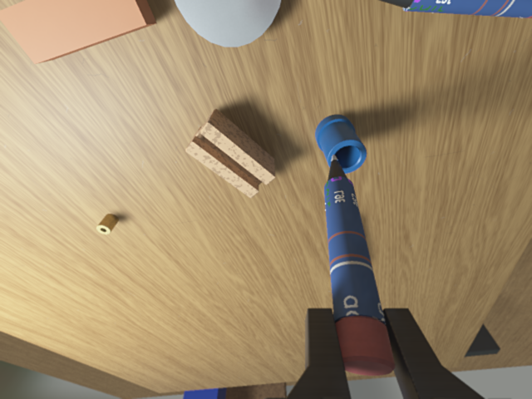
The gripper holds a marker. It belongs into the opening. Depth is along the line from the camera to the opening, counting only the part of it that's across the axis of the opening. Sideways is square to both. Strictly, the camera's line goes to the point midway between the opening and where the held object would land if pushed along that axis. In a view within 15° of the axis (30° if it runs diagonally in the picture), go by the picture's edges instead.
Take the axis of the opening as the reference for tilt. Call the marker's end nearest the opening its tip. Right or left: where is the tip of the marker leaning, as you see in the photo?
right

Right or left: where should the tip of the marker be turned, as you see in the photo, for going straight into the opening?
left

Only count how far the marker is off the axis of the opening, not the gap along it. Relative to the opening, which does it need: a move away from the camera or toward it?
away

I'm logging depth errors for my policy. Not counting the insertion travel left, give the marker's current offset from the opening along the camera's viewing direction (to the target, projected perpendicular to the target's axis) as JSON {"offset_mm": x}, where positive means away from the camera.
{"offset_mm": -8.0}
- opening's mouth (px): [347, 157]
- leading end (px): [333, 155]
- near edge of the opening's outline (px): [342, 148]
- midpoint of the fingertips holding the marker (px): [354, 315]
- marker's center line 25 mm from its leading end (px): [336, 175]
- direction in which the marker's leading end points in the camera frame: [0.14, -0.66, 0.74]
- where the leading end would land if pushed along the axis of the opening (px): [333, 154]
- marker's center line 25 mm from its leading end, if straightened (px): [342, 174]
